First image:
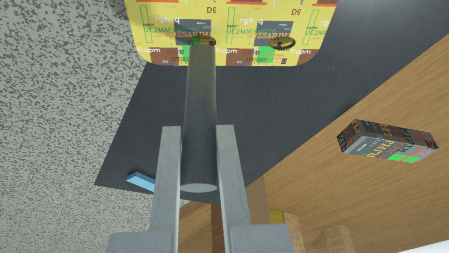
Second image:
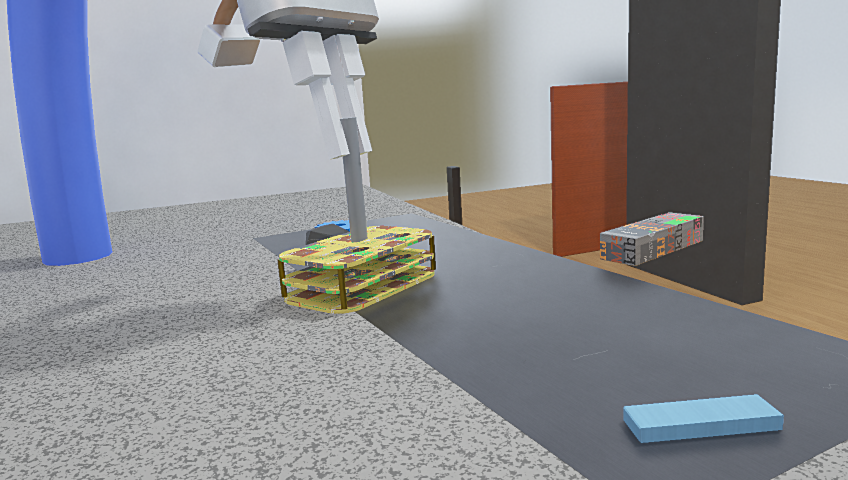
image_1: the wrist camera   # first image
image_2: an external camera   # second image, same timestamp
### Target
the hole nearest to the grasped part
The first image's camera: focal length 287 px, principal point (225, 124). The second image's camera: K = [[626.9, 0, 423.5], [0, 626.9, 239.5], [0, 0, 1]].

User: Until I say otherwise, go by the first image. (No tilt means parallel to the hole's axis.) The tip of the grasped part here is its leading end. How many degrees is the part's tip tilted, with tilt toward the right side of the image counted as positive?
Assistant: 1.7°

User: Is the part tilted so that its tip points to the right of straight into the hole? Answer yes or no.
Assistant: yes
